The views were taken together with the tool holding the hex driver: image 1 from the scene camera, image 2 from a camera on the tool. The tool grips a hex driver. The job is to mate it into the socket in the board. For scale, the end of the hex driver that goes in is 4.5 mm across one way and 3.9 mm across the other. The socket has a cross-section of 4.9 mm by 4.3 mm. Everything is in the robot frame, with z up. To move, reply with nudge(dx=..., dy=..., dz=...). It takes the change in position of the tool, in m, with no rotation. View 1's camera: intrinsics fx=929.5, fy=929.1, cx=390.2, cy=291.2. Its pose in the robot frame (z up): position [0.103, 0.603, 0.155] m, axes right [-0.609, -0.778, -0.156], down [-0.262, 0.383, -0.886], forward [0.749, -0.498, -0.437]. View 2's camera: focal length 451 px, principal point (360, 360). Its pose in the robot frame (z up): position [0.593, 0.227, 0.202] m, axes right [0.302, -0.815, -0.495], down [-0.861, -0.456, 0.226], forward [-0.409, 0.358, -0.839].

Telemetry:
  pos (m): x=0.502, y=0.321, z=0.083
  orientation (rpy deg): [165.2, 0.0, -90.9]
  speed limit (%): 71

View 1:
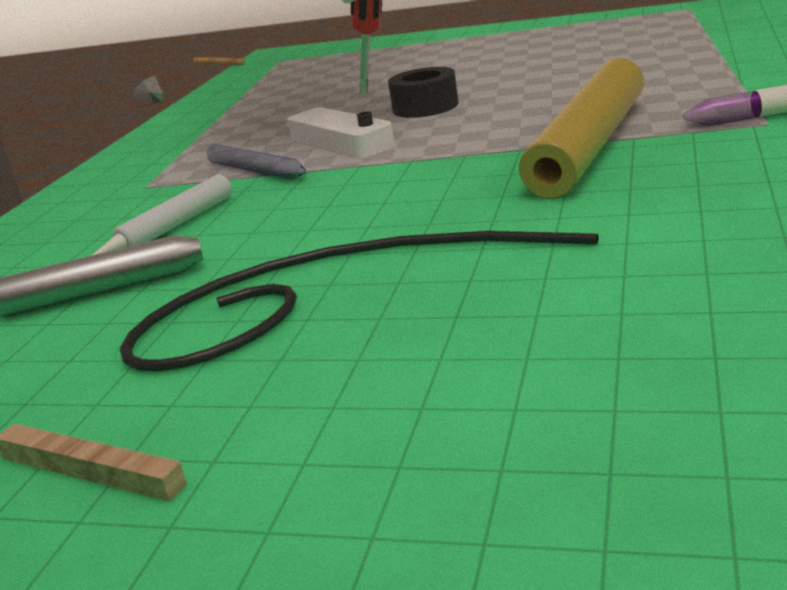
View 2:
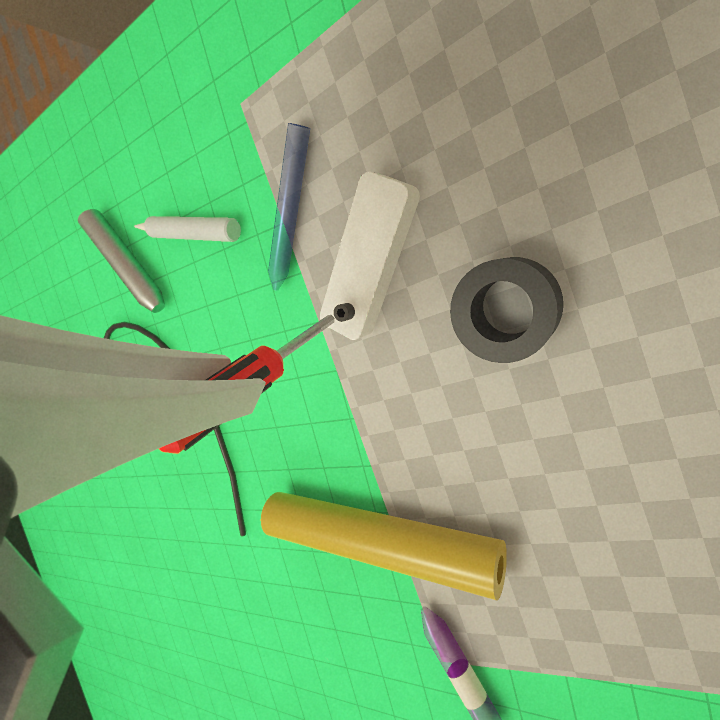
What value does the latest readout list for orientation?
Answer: [165.2, 0.0, -90.9]
